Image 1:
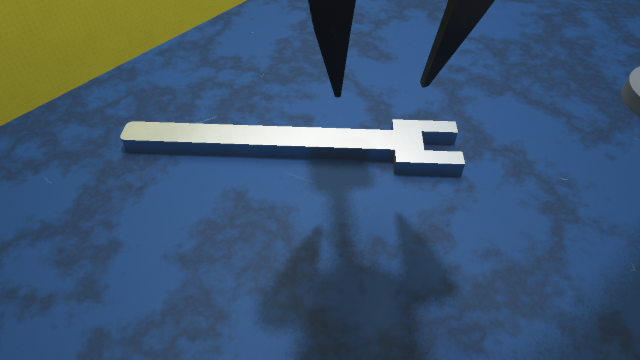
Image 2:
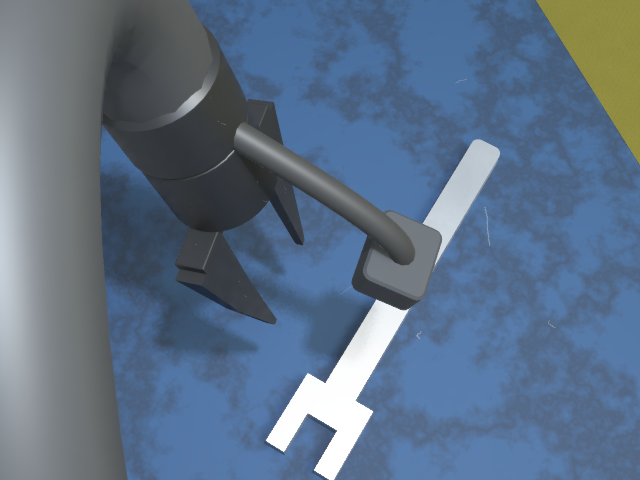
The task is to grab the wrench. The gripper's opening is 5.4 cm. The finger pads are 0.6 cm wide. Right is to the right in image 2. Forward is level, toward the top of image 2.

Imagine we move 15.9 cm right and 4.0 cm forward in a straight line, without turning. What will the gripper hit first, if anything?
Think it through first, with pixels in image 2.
Path of the gripper's tip: (286, 281) to (527, 226)
Height above the table: 10.8 cm to 10.8 cm
Nothing is in the way.
Answer: Nothing
